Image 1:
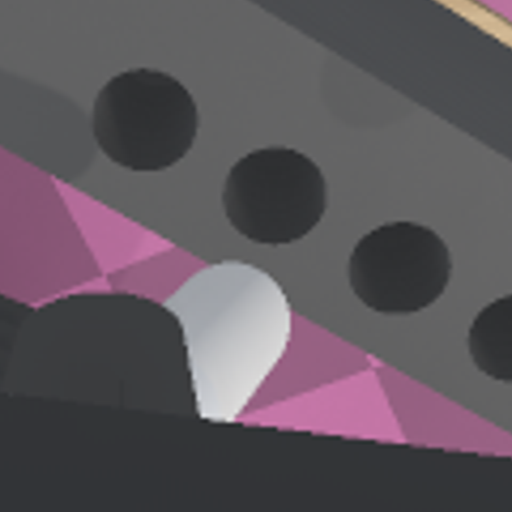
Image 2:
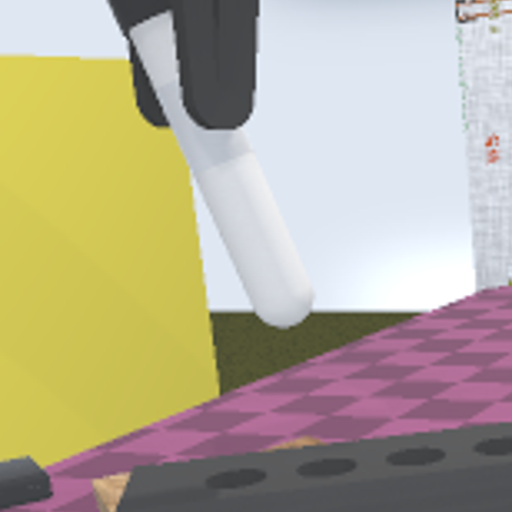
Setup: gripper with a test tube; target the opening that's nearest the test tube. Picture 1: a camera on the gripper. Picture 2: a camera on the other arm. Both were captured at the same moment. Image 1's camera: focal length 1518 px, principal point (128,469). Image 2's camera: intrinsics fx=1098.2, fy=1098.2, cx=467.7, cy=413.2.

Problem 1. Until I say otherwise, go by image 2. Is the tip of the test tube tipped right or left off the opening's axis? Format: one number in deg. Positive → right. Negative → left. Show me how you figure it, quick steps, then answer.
Tip at (294,324)
50 mm back along its center line: (181,67)
If it were straight, that would be at (262,48)
The difference has a component of 84.2 px left
At about 5.69 px/mm, that's 84.2 / 5.69 = 14.8 mm
Its back end leans asin(14.8 / 50) = 17° that way, so its tip points right
Final answer: +17

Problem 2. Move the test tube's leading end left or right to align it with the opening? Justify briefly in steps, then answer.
Tip at (294,324), opening at (326,467)
Gap along the axis ≈ 29.3 mm
Pushed straight in, it lands at (311,470)
Its miss has a component of 15.6 px left
Scale that way ≈ 5.12 px/mm
Offset = 15.6 / 5.12 = 3.0 mm
Final answer: right
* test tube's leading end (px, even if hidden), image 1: (244,306)
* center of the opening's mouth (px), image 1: (274,196)
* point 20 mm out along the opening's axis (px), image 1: (274,273)
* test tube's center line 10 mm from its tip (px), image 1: (219,335)
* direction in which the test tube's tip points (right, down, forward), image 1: [0.31, -0.37, 0.88]
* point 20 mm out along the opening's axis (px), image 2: (315,369)
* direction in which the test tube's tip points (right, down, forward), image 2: [0.37, 0.90, 0.24]
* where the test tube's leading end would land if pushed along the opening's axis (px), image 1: (248,190)

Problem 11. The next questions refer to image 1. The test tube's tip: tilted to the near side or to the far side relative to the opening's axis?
far side

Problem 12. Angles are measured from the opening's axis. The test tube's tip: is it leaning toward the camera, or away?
away

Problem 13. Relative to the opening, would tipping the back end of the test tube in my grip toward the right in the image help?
Yes

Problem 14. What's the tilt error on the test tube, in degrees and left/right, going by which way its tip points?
13° right
